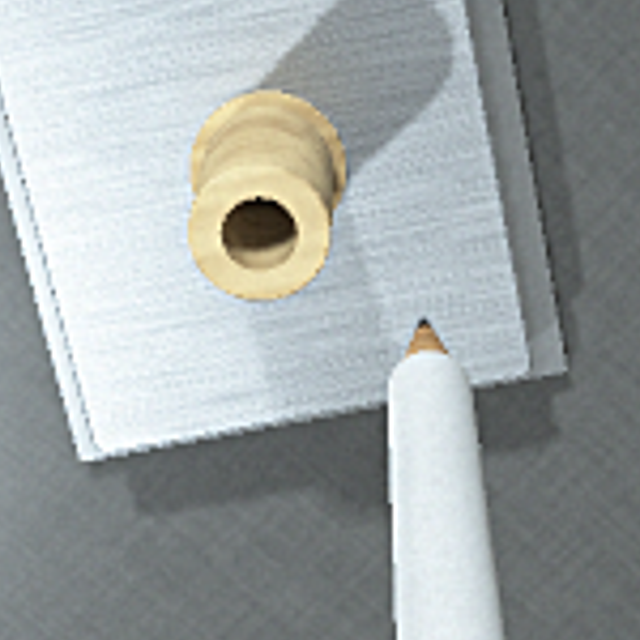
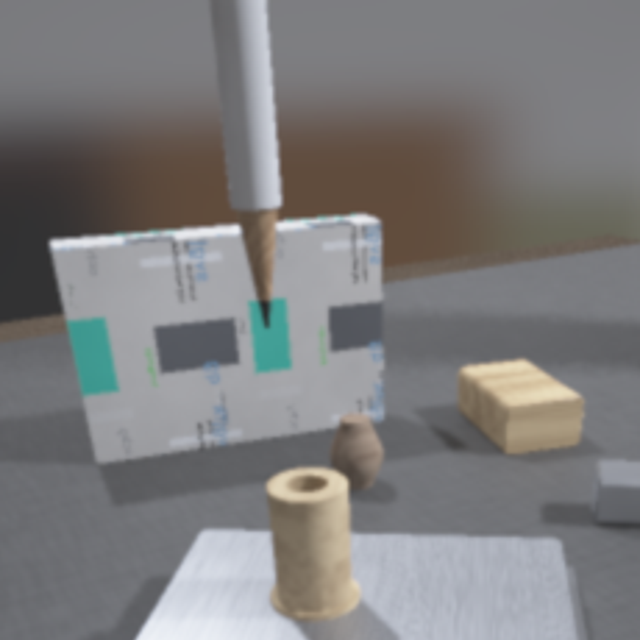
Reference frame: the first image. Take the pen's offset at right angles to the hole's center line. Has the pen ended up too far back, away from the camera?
No
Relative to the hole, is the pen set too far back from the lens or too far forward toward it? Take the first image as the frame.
Too far forward toward the lens, 3.8 mm.
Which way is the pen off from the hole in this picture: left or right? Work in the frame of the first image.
right
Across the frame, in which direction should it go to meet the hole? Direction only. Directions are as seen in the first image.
left
